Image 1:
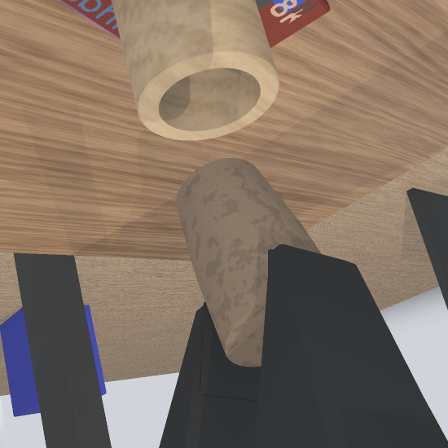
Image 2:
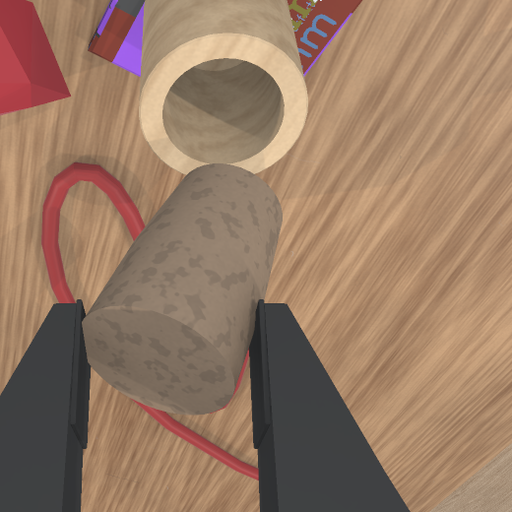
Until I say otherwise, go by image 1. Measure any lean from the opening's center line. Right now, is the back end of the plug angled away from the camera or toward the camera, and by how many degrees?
Toward the camera, 18.4 degrees
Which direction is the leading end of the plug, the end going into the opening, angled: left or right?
left
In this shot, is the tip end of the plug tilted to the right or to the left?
It's tilted to the left.
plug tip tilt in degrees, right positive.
-9.8
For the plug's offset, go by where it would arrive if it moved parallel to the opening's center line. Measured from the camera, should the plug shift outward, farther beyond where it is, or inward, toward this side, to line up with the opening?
Outward
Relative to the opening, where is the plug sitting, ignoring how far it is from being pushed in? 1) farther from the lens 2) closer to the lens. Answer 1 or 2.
2
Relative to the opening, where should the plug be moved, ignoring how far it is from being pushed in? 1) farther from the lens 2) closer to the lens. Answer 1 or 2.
1
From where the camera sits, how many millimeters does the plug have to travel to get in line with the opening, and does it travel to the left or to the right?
4 mm, to the right
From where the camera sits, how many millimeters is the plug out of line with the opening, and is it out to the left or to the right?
4 mm, to the left
